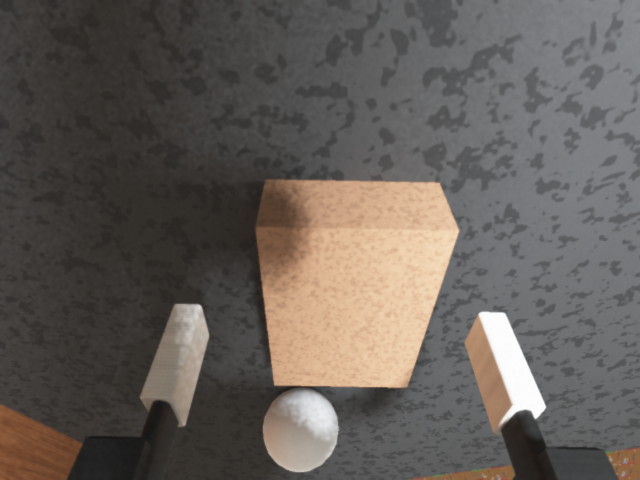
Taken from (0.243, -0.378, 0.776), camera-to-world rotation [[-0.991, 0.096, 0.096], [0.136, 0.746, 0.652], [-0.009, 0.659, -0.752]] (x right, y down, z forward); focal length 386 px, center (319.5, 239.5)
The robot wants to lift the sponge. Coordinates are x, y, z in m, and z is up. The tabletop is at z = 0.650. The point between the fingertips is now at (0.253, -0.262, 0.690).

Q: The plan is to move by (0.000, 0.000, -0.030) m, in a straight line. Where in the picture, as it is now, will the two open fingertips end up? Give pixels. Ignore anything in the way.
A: (222, 262) and (450, 269)

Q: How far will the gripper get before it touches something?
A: All the way

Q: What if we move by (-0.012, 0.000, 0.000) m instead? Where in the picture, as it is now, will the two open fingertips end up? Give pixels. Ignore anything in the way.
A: (237, 318) and (504, 325)

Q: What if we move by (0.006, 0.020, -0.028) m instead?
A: (223, 297) and (435, 303)

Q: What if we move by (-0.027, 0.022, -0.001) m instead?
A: (290, 346) and (532, 353)

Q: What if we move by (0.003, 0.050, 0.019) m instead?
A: (228, 431) and (461, 437)

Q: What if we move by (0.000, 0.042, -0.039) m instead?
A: (250, 309) and (439, 314)

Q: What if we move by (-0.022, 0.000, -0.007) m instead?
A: (268, 300) and (526, 307)
